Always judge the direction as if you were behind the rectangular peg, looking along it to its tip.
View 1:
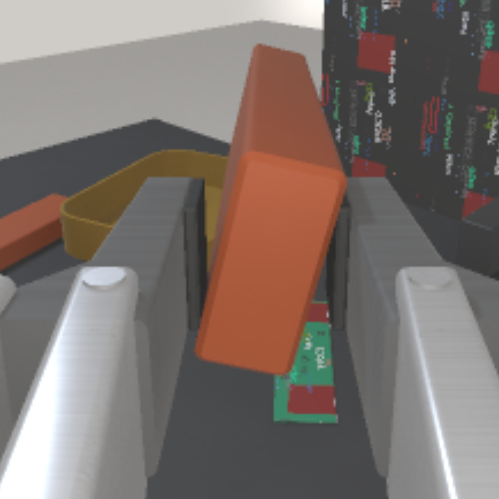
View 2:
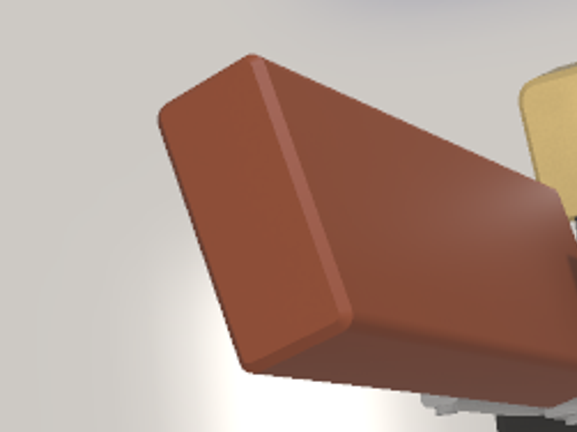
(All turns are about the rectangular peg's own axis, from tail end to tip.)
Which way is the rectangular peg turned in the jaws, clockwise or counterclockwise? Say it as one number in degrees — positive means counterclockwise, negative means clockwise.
-14

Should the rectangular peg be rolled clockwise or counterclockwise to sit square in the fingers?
counterclockwise
